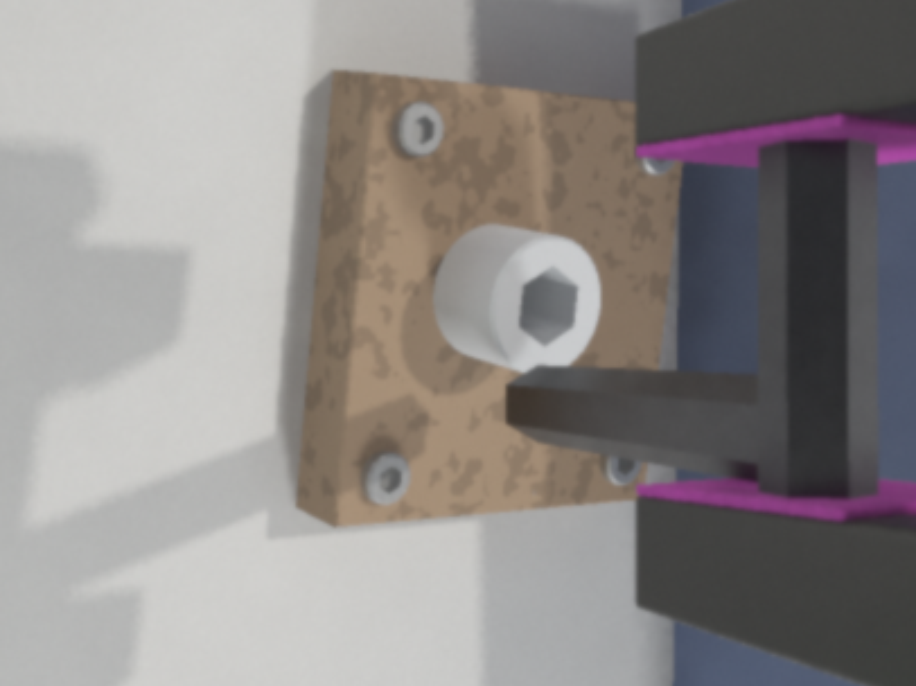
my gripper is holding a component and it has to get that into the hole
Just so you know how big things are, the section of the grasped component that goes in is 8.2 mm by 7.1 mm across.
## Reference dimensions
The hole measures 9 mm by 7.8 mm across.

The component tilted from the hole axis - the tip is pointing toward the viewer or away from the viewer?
away
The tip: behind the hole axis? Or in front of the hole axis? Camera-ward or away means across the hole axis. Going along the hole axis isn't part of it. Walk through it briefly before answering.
Tip at x=535, y=403, hole at x=548, y=306
Gap along the axis ≈ 4.0 mm
Pushed straight in, it lands at x=512, y=395
Its miss has a component of 9.5 px toward the viewer
Scale that way ≈ 7.16 px/mm
Offset = 9.5 / 7.16 = 1.3 mm
=> in front
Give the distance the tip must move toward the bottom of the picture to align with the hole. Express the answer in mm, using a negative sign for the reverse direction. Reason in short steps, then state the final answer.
Tip at x=535, y=403, hole at x=548, y=306
Gap along the axis ≈ 4.0 mm
Pushed straight in, it lands at x=512, y=395
Its miss has a component of 95.9 px toward the bottom of the picture
Scale that way ≈ 9.32 px/mm
Offset = 95.9 / 9.32 = 10.3 mm
=> -10.3
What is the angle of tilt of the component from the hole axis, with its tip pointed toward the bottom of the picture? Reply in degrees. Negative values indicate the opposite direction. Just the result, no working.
5
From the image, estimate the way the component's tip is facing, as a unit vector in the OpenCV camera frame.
[-0.30, 0.01, 0.95]
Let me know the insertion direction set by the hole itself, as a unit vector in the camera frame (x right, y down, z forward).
[-0.59, -0.16, 0.79]
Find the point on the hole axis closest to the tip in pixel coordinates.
x=572, y=312
